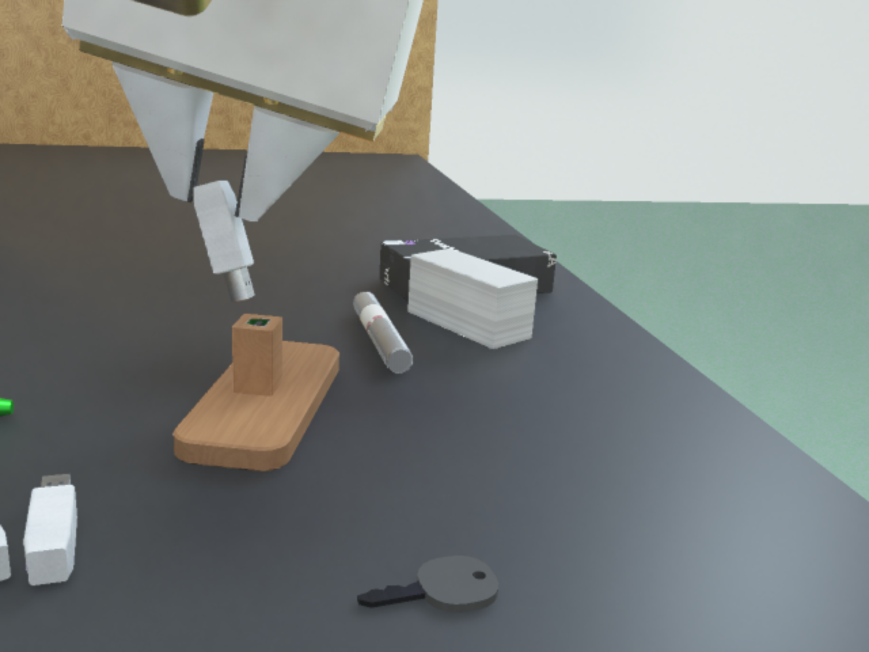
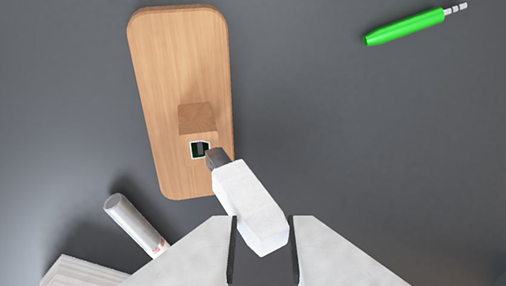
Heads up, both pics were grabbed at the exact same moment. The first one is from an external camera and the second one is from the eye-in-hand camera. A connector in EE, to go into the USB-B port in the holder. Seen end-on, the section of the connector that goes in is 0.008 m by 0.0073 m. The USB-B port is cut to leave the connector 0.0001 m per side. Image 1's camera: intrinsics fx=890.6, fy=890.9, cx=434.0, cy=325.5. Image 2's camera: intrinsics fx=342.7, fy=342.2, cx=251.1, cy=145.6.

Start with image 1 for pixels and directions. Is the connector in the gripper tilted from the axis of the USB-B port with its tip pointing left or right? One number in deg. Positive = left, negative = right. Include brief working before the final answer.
Tip at (242, 299)
30 mm back along its center line: (221, 223)
If it were straight, that would be at (242, 223)
The difference has a component of 21.1 px left
At about 2.72 px/mm, that's 21.1 / 2.72 = 7.8 mm
Its rear end leans asin(7.8 / 30) = 15° that way, so its tip points right
Answer: -15
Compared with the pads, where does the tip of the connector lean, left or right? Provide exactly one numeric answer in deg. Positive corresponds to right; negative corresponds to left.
+31
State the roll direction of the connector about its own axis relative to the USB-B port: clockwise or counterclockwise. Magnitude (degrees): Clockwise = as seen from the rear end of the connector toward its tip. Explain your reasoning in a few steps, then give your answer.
Across its tip, its midline runs from (234, 301) to (251, 297)
Matched to the USB-B port, that would run from (234, 301) to (251, 297)
So it's rolled about 0°
Answer: 0 deg
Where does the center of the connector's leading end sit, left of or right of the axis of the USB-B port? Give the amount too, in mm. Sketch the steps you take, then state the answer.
Tip at (242, 299), USB-B port at (257, 322)
Gap along the axis ≈ 9.9 mm
Pushed straight in, it lands at (243, 323)
Its miss has a component of 14.7 px left
Scale that way ≈ 2.61 px/mm
Offset = 14.7 / 2.61 = 5.6 mm
Answer: left, 5.6 mm
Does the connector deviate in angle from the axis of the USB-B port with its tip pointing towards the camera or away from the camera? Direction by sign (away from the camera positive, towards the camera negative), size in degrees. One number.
-14
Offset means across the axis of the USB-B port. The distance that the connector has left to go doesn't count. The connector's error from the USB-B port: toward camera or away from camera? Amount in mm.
Toward camera, 2.0 mm.
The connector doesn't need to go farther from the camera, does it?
Yes, it does.
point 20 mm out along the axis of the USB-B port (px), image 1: (257, 273)
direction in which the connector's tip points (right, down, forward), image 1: [0.24, 0.96, 0.15]
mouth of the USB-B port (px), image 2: (200, 149)
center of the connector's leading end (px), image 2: (213, 154)
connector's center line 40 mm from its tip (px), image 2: (266, 229)
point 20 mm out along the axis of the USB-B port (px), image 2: (204, 178)
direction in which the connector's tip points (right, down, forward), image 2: [-0.50, -0.61, 0.62]
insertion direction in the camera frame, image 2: [-0.20, -0.56, 0.81]
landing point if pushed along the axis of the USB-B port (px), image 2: (210, 141)
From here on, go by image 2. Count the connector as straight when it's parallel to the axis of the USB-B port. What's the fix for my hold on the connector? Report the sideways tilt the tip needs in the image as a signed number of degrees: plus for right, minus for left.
18°
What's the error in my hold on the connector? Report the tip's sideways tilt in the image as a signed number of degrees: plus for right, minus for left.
-18°
